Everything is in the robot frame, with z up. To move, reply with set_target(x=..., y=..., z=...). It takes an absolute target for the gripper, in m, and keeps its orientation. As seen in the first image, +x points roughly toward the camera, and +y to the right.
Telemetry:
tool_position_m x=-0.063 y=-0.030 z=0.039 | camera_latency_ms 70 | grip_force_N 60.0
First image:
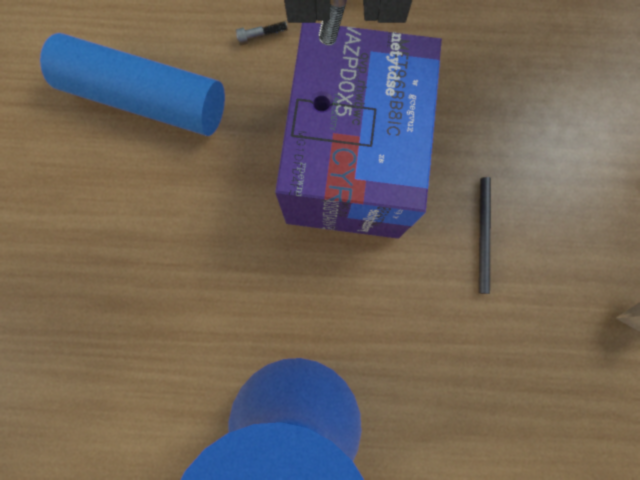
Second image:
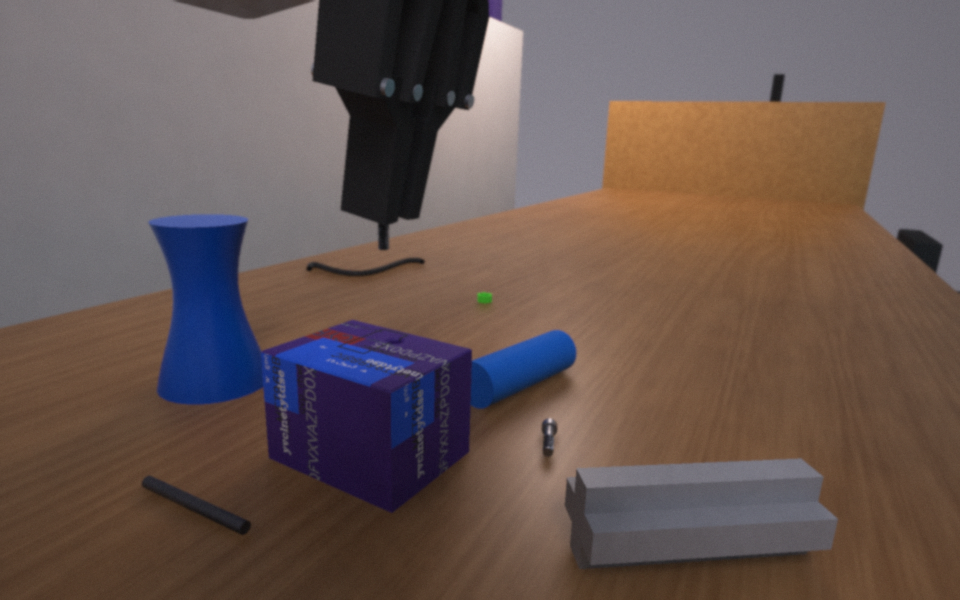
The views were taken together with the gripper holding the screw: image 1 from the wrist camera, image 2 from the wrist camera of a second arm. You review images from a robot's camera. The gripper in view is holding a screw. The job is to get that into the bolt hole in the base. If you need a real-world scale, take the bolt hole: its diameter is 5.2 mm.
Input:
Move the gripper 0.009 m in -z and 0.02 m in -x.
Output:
set_target(x=-0.083, y=-0.030, z=0.030)
